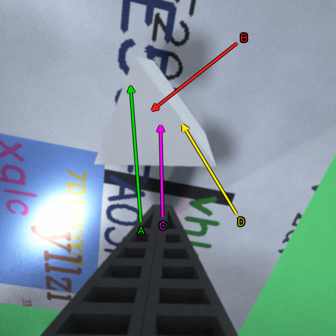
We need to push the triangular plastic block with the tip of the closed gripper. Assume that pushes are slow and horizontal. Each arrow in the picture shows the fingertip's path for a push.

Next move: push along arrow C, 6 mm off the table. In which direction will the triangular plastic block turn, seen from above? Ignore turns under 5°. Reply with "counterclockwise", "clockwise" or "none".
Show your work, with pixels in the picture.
The push goes from (162, 216) to (160, 126).
In the picture, it goes mostly up.
The center of mass is at (156, 119). Projected to the push's height, it's at (159, 112).
The push's line passes through the center of mass.
Pushing up, through the center of mass, slides it with almost no turn.
Answer: none
